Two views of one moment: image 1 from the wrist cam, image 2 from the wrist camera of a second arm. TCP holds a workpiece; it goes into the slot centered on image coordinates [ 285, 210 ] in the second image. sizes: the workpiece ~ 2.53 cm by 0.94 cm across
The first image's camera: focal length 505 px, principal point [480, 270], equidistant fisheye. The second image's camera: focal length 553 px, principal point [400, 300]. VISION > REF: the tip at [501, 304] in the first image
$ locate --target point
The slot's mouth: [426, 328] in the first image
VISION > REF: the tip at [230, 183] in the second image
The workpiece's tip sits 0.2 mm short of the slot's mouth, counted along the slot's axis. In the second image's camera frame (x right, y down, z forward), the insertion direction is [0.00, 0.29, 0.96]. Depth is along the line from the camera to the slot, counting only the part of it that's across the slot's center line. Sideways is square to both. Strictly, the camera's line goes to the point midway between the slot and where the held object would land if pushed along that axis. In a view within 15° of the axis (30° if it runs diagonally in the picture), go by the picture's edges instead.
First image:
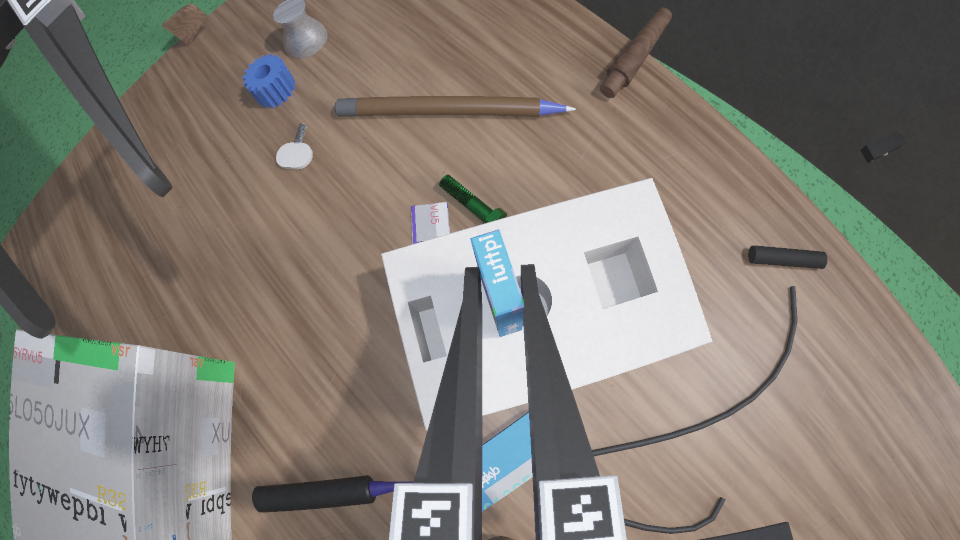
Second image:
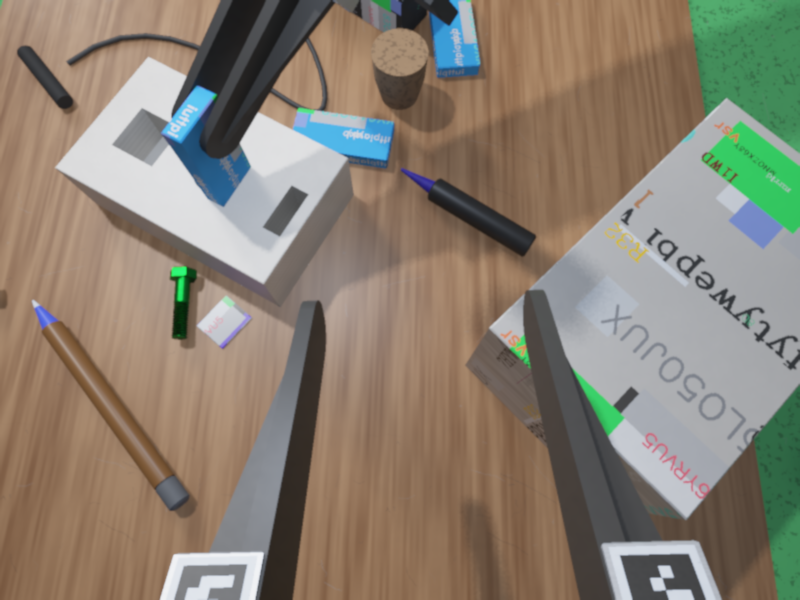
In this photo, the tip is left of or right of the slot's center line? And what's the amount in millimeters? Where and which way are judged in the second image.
17.9 mm left
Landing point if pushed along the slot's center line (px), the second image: [230, 183]
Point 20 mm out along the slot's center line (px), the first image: [418, 321]
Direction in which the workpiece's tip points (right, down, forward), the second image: [0.00, 0.29, 0.96]

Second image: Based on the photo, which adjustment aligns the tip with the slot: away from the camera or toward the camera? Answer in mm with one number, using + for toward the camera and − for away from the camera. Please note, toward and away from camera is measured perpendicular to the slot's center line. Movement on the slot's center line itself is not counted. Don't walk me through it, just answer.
26.4

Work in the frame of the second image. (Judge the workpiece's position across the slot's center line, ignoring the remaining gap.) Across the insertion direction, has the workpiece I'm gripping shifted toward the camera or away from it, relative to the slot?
It has shifted away from the camera.

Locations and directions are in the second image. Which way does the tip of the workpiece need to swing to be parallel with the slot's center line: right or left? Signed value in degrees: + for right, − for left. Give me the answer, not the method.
0

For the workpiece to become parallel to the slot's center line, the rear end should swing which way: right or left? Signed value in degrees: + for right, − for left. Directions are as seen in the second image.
0
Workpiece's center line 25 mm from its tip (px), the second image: [214, 156]
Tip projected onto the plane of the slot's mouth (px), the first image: [501, 304]
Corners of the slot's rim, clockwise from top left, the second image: [291, 185], [308, 194], [279, 236], [262, 227]
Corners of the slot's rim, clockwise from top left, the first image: [407, 302], [430, 295], [447, 356], [423, 362]

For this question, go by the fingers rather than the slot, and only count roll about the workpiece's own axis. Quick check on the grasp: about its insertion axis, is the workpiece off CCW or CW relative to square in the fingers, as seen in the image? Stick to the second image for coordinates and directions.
CCW

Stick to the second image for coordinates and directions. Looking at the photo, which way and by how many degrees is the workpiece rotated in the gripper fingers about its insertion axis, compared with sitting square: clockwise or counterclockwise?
counterclockwise, 15°
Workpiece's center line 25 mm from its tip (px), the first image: [499, 292]
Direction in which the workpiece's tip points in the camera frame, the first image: [0.06, 0.24, 0.97]

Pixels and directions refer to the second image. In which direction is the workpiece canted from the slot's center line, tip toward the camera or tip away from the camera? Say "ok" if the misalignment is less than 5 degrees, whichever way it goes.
ok
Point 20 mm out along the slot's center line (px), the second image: [277, 191]

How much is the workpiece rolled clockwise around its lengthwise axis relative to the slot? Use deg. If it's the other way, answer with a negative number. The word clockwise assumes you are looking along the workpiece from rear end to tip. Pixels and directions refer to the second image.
-2

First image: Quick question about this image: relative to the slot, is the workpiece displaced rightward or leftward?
It's displaced rightward.

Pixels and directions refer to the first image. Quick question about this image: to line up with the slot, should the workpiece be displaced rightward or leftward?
It should be displaced leftward.
